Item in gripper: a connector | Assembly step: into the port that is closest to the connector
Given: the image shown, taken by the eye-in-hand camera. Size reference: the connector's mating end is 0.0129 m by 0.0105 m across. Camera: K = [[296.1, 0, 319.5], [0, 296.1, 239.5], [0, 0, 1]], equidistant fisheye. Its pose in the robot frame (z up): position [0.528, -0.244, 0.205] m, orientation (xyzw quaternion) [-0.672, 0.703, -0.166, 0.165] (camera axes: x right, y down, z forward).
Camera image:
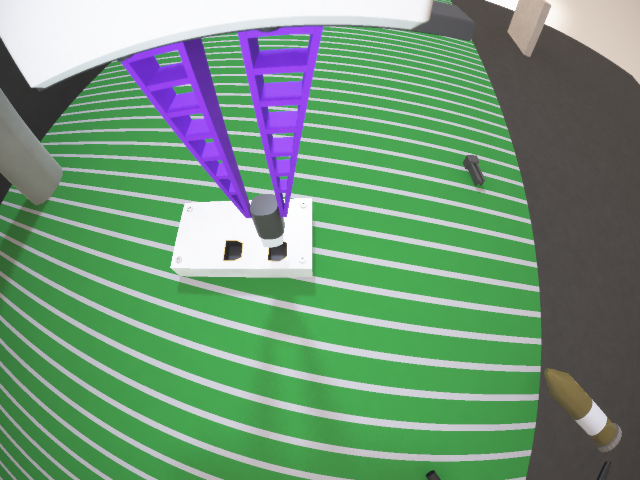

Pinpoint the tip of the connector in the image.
(274, 237)

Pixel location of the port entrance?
(277, 249)

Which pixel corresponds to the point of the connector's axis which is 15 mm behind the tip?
(269, 220)

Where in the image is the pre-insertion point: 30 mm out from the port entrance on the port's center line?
(269, 224)

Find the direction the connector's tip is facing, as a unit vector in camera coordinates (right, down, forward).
[0.06, 0.58, 0.82]

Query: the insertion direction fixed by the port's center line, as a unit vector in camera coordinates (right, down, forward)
[0.01, 0.46, 0.89]

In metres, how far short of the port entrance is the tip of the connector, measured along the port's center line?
0.015 m

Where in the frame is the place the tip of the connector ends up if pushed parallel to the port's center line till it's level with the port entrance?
(278, 249)

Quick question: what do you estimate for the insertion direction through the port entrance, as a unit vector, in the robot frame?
[0.00, 0.00, -1.00]

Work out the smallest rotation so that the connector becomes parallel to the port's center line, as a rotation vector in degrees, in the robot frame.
[3, -8, 0]

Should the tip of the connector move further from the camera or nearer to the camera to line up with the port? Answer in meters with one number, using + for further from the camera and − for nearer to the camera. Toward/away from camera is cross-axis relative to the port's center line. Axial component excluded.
0.000

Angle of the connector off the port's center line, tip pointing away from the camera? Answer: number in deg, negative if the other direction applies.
-9

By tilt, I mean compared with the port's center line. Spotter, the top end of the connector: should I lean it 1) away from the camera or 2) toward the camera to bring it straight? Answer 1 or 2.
2

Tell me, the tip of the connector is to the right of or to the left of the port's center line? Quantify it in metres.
0.000 m
